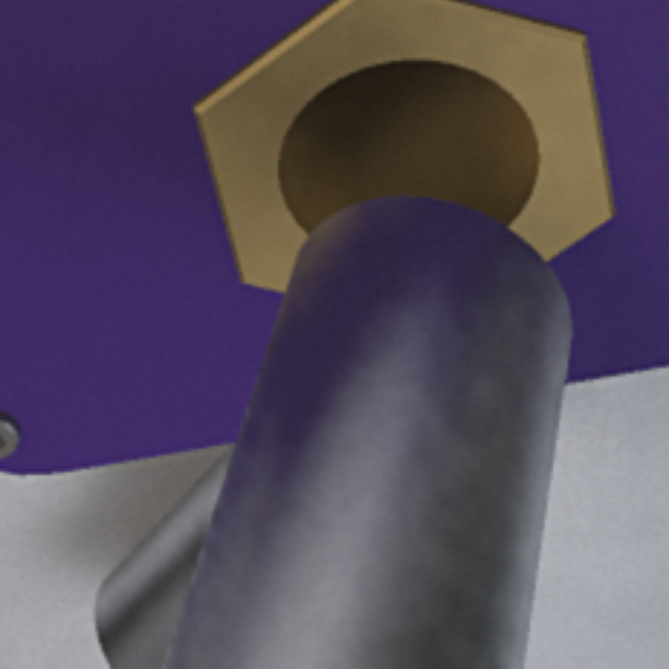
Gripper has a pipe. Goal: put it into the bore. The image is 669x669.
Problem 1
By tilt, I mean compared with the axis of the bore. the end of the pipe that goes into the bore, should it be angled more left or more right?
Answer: left

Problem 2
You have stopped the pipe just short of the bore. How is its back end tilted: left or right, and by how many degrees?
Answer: Left, 16°
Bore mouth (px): (408, 166)
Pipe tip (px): (429, 310)
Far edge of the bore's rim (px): (423, 267)
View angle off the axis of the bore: 40°
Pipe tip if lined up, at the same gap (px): (430, 310)
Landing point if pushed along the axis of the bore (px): (407, 166)
